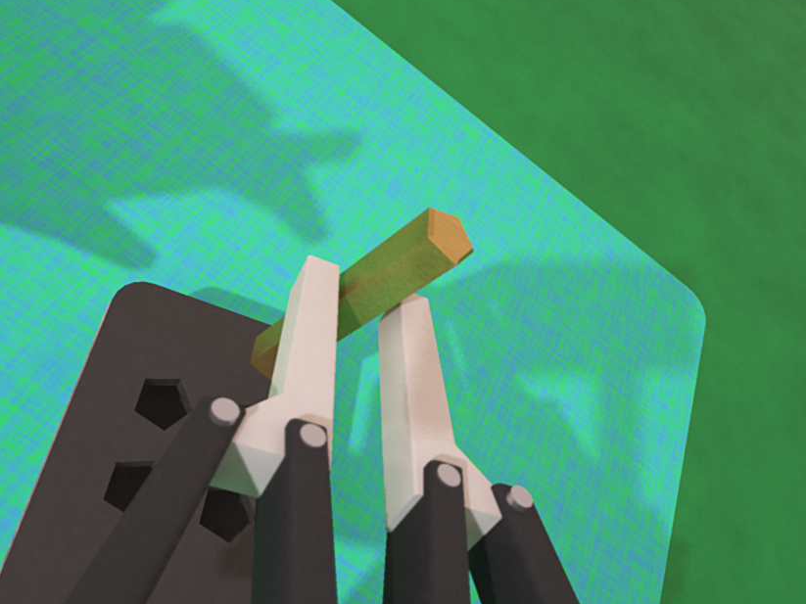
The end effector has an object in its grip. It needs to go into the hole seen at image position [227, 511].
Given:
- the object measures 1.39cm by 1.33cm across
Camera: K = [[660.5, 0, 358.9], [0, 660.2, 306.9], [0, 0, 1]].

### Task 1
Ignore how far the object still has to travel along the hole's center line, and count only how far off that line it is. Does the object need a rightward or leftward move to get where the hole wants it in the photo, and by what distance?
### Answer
Leftward, 3.9 mm
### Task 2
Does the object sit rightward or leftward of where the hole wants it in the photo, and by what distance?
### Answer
Rightward, 3.9 mm
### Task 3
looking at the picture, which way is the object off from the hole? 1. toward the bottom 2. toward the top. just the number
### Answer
2
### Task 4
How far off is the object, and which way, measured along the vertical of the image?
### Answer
39.2 mm toward the top
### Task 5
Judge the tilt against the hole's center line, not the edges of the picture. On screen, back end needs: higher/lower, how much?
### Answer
Lower, 3°
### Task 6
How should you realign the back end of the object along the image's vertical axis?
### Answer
Tilt it down
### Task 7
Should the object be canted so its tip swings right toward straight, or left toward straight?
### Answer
Right
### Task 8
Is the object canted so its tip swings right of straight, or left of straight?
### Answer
Left
